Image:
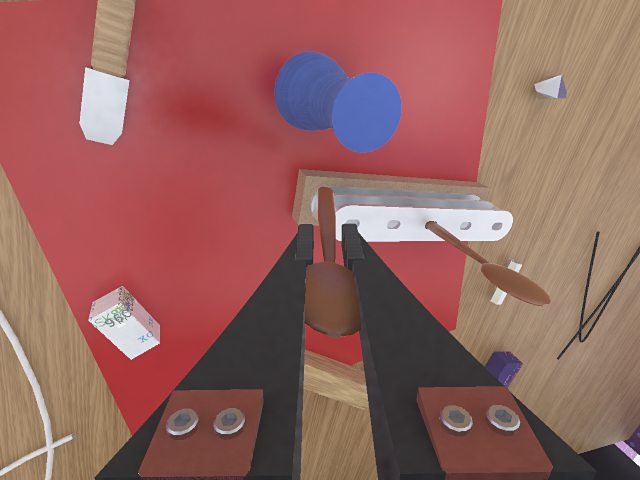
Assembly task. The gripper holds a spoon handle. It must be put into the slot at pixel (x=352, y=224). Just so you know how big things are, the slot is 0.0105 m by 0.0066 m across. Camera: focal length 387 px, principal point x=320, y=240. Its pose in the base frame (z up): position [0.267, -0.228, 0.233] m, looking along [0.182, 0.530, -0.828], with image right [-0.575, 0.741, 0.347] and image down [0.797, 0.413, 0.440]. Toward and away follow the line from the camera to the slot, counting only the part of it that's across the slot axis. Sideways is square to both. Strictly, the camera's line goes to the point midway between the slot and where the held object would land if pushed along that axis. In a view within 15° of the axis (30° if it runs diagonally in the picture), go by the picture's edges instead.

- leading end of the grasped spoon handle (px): x=325, y=189
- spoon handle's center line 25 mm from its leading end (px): x=326, y=204
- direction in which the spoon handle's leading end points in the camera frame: [-0.01, -0.43, 0.90]
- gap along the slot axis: 2 mm
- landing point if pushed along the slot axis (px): x=324, y=188

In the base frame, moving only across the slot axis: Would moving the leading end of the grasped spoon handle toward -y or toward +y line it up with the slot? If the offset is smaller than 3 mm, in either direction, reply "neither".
+y

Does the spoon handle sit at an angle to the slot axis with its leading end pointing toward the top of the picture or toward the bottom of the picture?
up

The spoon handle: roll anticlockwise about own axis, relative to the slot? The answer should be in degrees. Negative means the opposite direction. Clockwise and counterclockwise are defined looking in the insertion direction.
1

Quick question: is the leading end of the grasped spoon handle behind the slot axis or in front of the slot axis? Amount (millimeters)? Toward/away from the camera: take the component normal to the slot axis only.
33 mm in front

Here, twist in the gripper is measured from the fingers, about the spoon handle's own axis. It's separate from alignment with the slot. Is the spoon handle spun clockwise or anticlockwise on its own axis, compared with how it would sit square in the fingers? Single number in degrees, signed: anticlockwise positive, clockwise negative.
-10

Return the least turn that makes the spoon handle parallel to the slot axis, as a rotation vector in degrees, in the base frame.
[-17, -10, 0]

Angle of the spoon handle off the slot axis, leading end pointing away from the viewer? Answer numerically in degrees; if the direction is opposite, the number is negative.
16

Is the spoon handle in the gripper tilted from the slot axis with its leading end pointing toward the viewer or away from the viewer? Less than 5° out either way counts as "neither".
away

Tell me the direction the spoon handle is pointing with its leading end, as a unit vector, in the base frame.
[-0.17, 0.30, -0.94]

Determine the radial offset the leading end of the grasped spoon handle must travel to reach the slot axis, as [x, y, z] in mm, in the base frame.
[9.1, 31.9, 0.0]
